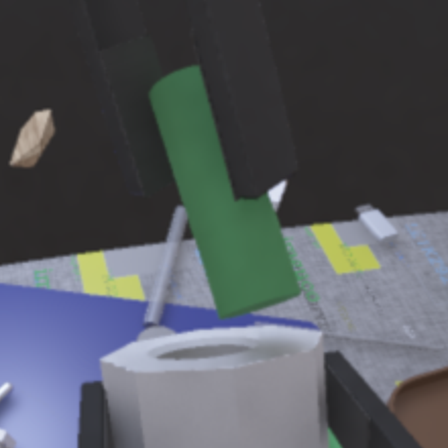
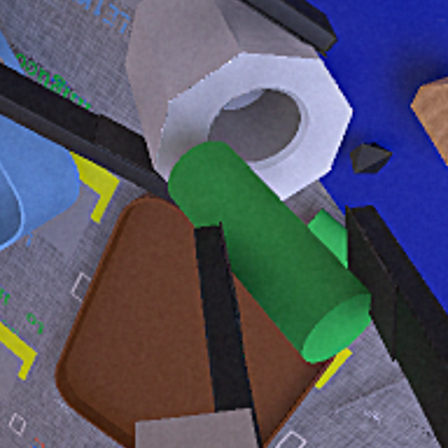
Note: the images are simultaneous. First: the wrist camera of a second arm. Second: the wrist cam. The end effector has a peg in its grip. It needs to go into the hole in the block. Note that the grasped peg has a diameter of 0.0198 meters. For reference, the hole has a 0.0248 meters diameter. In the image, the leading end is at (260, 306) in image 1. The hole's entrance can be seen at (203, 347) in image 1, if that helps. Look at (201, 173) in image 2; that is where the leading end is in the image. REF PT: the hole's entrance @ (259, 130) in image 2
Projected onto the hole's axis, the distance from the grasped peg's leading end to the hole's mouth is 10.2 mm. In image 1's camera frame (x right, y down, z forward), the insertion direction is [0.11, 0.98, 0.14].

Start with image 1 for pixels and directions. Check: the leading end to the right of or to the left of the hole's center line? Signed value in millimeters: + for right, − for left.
15
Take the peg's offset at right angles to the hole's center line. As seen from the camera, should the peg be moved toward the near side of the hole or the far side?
far
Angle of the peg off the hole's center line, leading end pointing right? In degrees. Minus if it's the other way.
11.5
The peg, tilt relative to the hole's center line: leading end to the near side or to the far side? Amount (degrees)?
12.5 degrees to the near side
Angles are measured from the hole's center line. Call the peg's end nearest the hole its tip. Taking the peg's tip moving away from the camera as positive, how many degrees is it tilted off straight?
-12.5°
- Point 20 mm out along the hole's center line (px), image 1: (194, 267)
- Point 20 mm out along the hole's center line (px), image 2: (282, 179)
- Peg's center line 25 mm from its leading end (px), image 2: (255, 234)
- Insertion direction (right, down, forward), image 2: [-0.28, -0.64, 0.71]
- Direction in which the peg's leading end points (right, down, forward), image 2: [-0.55, -0.57, 0.61]
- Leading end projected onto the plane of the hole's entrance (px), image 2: (193, 148)
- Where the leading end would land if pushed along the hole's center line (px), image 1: (264, 350)
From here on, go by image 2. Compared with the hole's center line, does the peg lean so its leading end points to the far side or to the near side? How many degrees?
5.8 degrees to the near side
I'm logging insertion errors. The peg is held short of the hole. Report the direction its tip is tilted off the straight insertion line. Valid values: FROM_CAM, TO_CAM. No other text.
TO_CAM
